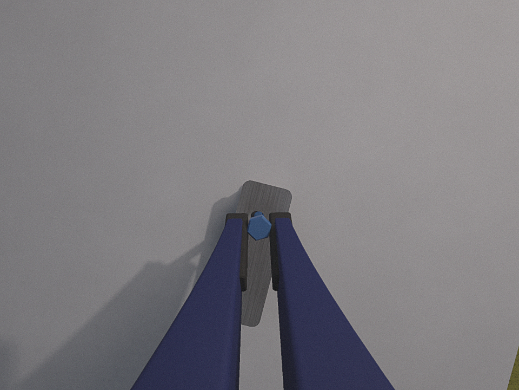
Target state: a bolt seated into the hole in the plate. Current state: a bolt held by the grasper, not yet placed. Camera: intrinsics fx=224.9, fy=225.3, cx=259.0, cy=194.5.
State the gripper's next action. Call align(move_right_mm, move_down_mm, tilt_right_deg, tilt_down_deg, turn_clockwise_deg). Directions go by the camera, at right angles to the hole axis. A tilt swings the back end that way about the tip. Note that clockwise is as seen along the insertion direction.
align(-1.6, 2.7, 0, 0, 0)
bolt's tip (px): [258, 216]
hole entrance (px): [256, 217]
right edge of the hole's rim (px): [262, 217]
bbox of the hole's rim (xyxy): [250, 211, 262, 222]
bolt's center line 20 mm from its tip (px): [258, 222]
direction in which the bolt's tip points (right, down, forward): [0.00, -0.05, 1.00]

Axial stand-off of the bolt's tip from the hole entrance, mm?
Unclear from nearly end-on: roughly 9 to 24 mm. A look from the side would help.
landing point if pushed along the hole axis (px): [258, 212]
